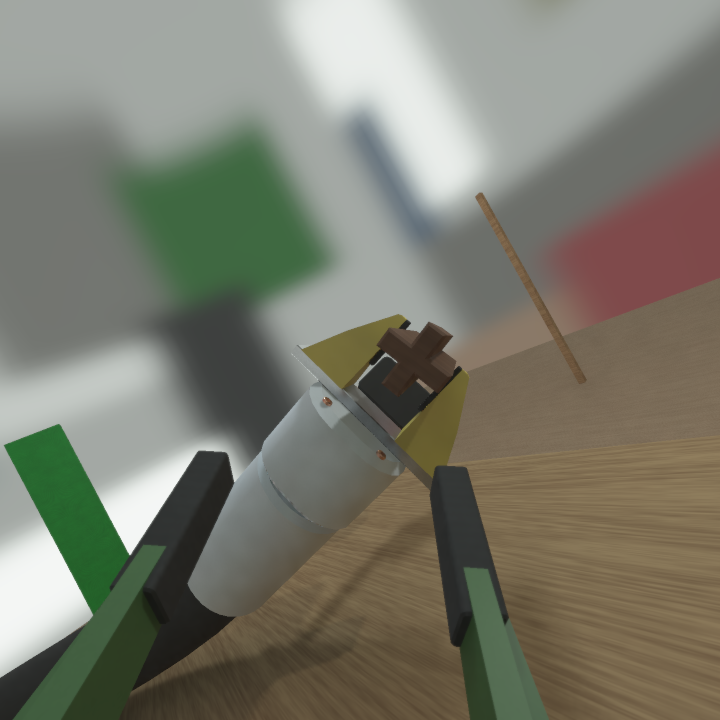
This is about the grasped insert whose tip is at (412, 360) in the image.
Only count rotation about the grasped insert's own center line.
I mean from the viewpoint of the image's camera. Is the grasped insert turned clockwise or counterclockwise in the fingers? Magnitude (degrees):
Counterclockwise, 4.7 degrees
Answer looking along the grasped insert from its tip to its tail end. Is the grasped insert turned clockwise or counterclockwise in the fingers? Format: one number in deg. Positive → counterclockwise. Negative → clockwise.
+4.7
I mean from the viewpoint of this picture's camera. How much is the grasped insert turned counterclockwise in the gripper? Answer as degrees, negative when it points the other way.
+4.7
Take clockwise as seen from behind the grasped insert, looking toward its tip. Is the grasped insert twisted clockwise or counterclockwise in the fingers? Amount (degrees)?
Clockwise, 4.7 degrees
